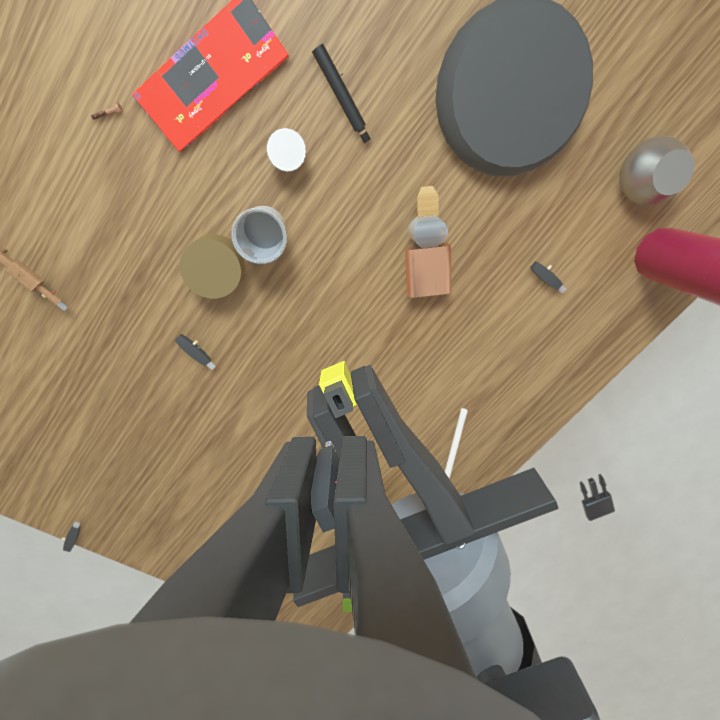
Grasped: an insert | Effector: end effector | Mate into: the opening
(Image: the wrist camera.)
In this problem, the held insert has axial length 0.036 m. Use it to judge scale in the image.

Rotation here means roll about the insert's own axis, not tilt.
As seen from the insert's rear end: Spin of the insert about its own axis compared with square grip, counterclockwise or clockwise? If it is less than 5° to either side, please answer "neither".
counterclockwise

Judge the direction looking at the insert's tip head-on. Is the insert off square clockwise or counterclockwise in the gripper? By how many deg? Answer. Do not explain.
clockwise, 21°

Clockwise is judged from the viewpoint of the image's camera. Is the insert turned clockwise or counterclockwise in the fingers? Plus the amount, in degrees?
counterclockwise, 21°

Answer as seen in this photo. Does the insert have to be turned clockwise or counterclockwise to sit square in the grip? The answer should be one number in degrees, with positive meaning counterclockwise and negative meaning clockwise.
-21

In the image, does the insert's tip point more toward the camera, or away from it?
away
